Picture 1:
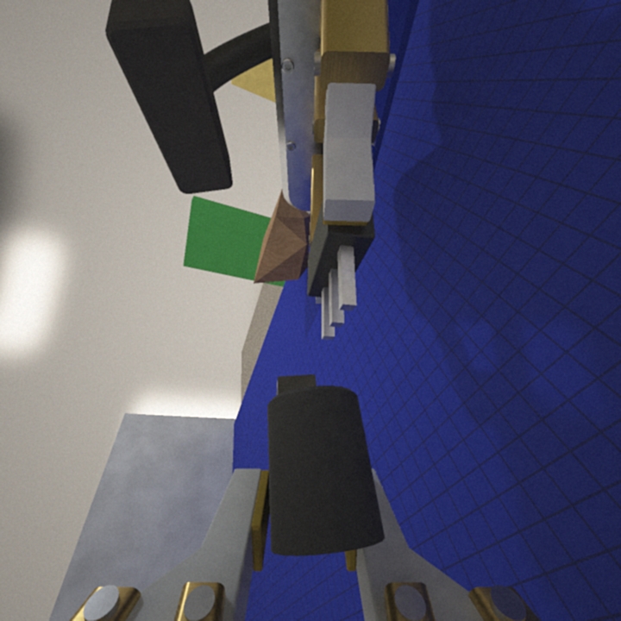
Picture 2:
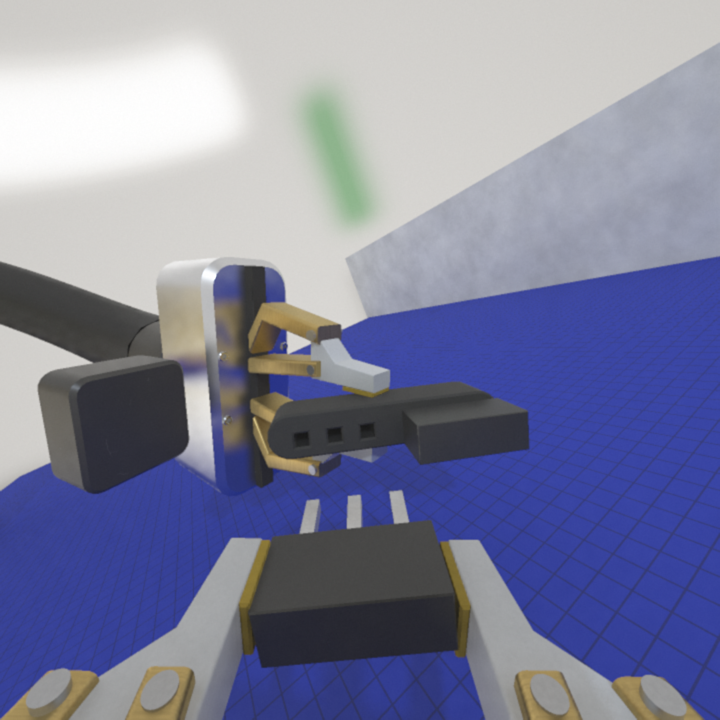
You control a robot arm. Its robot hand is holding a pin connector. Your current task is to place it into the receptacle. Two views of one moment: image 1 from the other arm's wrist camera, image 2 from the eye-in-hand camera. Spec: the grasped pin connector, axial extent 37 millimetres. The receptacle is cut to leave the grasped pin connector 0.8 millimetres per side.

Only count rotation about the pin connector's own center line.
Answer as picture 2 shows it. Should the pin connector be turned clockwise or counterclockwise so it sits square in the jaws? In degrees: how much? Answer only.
7° clockwise
